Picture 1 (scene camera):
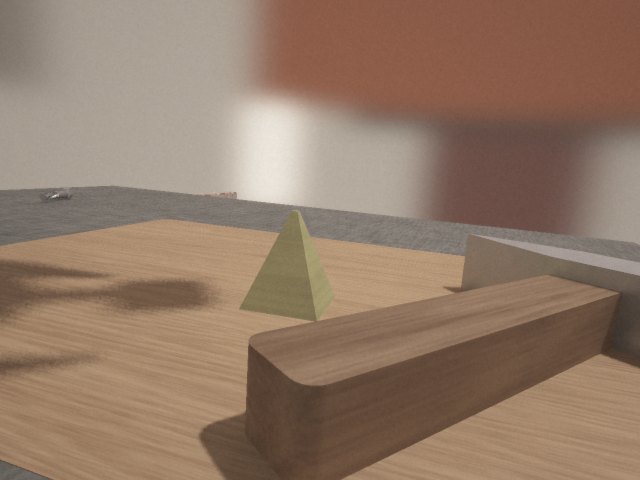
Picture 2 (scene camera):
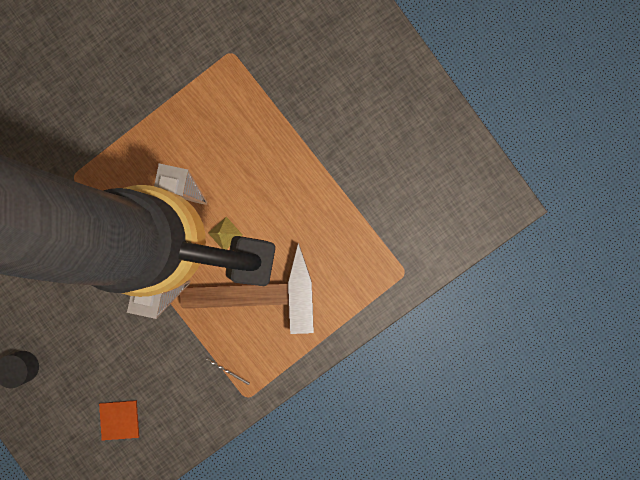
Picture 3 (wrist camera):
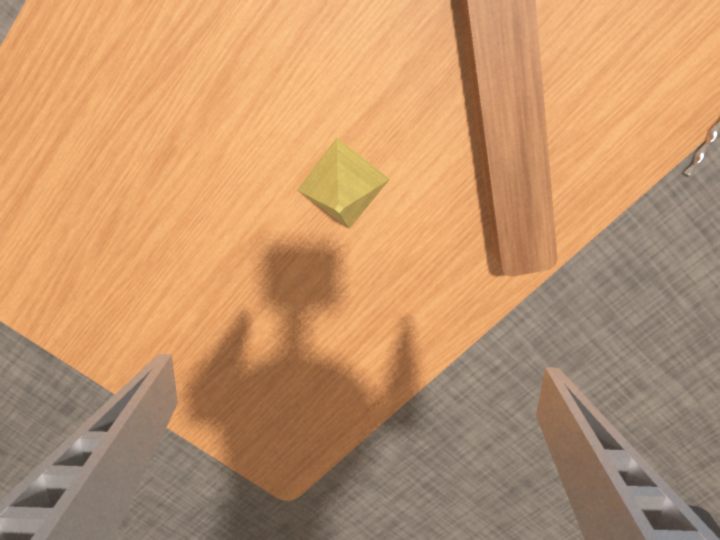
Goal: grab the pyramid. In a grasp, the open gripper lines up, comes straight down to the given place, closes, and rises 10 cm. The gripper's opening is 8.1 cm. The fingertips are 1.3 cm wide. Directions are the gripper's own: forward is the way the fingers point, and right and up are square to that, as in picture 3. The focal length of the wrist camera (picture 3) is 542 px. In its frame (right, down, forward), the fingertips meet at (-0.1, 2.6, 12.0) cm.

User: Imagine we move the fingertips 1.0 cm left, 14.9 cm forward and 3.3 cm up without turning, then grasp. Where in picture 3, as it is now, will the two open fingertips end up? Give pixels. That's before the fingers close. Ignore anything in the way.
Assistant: (253, 123) and (433, 129)

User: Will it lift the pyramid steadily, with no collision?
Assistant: No.

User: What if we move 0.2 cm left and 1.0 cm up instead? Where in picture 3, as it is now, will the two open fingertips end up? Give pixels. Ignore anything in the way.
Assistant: (158, 340) and (536, 353)

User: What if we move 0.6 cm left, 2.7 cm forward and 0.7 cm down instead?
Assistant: (186, 340) and (484, 351)

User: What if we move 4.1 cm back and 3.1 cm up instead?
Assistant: (44, 365) and (672, 387)

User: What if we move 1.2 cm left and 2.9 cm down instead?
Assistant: (136, 475) and (469, 487)
